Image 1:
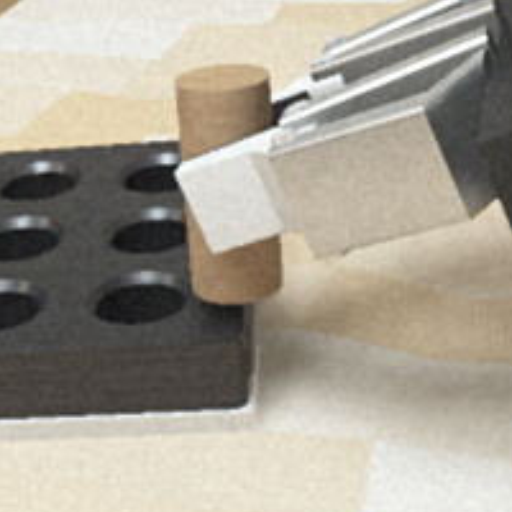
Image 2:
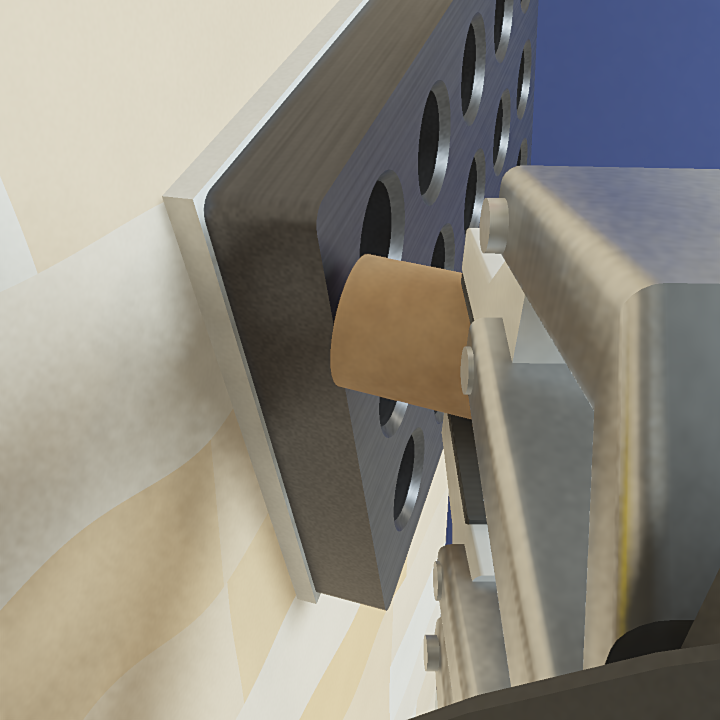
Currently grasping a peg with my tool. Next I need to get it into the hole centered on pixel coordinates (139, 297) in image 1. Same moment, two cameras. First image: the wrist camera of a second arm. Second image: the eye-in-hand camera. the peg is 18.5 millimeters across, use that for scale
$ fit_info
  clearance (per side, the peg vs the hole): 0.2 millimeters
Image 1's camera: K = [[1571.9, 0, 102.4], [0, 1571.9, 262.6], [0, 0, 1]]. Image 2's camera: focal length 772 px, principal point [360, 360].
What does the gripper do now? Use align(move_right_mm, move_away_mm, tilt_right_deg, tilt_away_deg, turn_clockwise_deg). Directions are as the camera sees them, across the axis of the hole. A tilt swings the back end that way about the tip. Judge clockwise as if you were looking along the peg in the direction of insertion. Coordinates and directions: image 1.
align(-20.5, 4.4, -1, -5, 0)
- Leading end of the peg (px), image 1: [238, 284]
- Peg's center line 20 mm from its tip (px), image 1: [230, 193]
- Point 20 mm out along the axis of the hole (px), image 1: [128, 211]
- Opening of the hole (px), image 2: [383, 242]
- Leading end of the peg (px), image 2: [354, 320]
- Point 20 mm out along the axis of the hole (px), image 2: [510, 256]
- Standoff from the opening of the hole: 3 mm
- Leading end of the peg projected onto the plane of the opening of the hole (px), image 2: [336, 318]
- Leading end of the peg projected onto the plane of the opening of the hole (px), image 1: [239, 296]
